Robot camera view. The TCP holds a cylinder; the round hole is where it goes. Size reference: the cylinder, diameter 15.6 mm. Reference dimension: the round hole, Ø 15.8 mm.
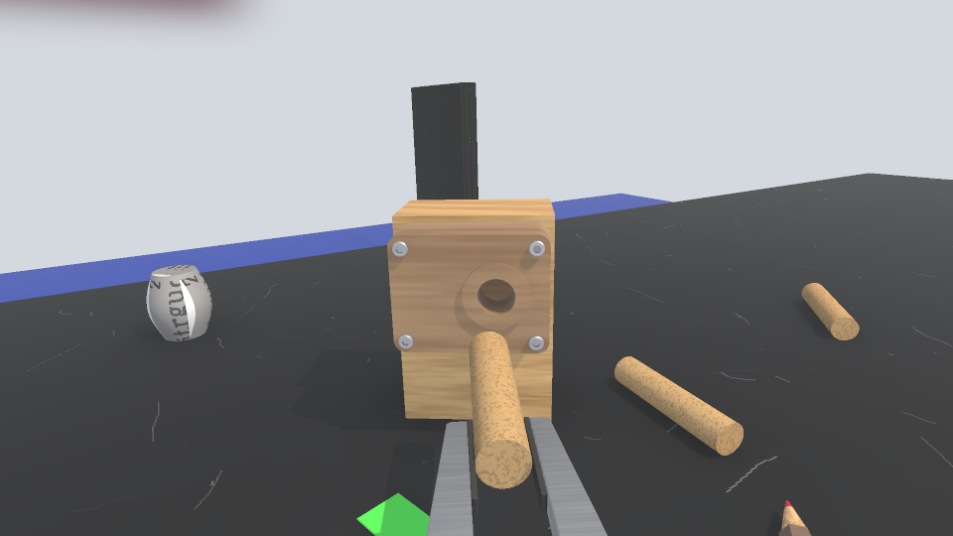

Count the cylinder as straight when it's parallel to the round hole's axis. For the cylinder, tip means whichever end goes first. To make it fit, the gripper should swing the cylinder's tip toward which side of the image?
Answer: Right
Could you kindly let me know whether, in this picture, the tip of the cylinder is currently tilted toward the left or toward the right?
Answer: The tip is tilted toward the left.
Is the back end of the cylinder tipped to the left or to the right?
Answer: right
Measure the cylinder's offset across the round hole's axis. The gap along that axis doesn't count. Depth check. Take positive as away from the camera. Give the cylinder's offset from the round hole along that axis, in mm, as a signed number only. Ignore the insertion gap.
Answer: +17.5
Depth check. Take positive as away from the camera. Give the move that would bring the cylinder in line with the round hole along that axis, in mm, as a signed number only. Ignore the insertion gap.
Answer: -17.5
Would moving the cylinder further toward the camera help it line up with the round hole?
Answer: Yes
